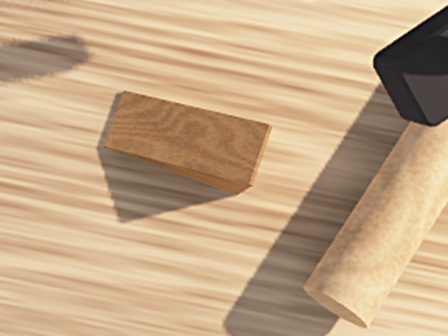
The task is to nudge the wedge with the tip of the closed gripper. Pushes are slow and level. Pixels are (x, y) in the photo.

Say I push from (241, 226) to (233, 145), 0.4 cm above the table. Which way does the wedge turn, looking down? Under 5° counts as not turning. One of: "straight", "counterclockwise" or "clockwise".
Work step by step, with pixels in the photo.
In the photo, it goes mostly up.
The center of mass is at (203, 145). Projected to the push's height, it's at (200, 149).
The push's line passes right of the center of mass.
Pushing up, right of the center of mass, turns it counterclockwise.
Answer: counterclockwise
